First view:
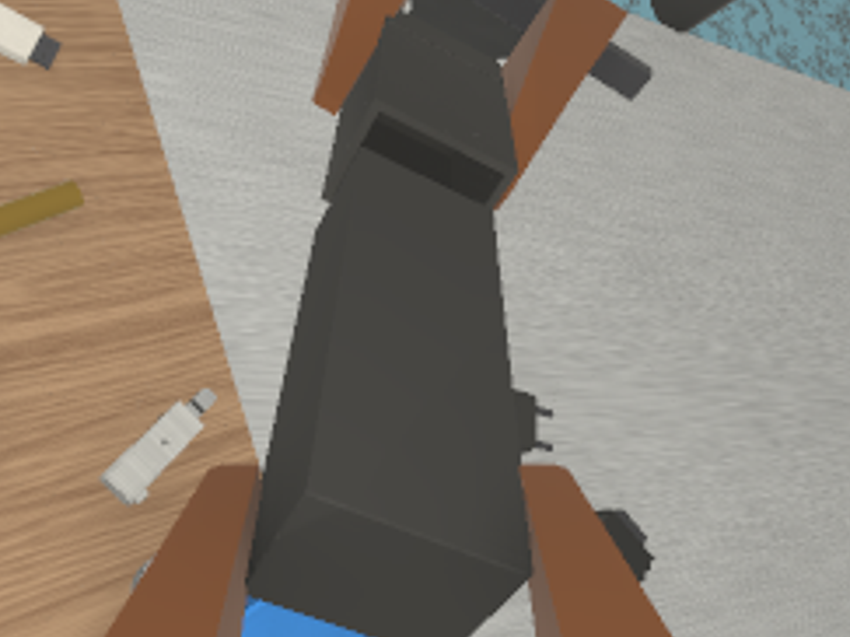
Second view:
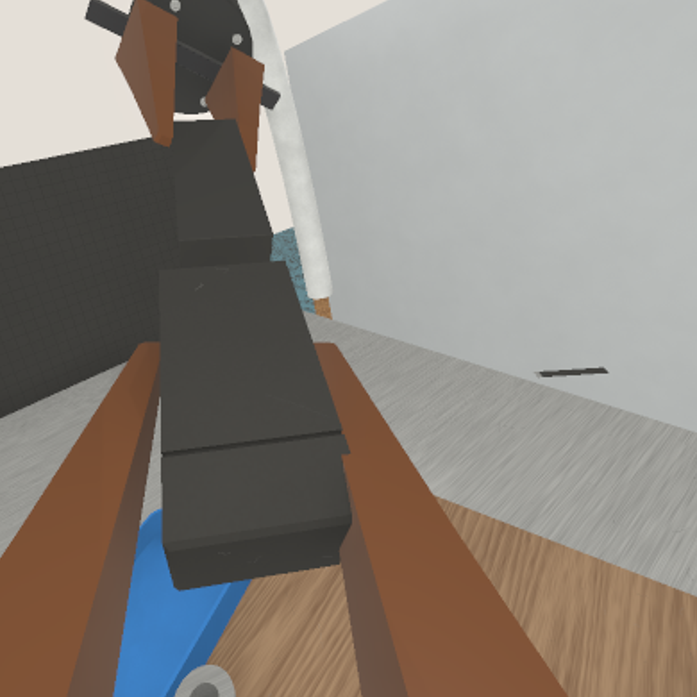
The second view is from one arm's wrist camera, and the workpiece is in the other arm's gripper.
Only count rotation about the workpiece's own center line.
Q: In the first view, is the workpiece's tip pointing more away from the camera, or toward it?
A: Away
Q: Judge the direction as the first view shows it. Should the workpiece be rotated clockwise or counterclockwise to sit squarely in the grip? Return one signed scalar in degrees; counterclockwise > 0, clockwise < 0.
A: 27.0
